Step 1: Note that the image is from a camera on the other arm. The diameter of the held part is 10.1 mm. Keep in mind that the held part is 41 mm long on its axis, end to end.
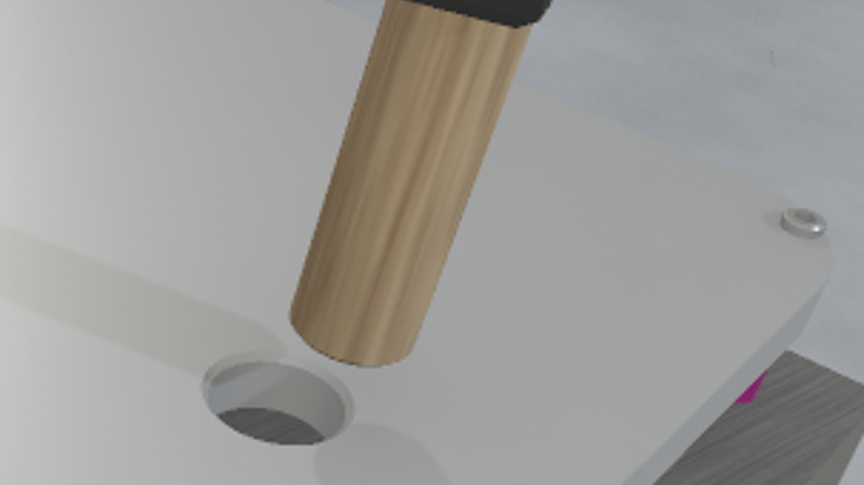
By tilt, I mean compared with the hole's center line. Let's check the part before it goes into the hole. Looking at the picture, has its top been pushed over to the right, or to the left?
Right
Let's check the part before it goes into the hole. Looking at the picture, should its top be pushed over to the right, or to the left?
Left
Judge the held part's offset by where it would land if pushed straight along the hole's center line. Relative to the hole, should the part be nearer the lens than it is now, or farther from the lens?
Nearer
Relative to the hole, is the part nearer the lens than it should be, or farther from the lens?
Farther
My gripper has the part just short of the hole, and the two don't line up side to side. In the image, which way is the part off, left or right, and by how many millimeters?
Right, 4.3 mm
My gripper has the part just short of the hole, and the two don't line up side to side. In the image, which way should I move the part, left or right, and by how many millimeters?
Left, 4.3 mm
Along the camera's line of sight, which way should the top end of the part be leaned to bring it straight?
Toward the camera
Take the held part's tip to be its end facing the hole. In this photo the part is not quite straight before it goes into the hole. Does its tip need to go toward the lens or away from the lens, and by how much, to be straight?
Away from the lens, 2°
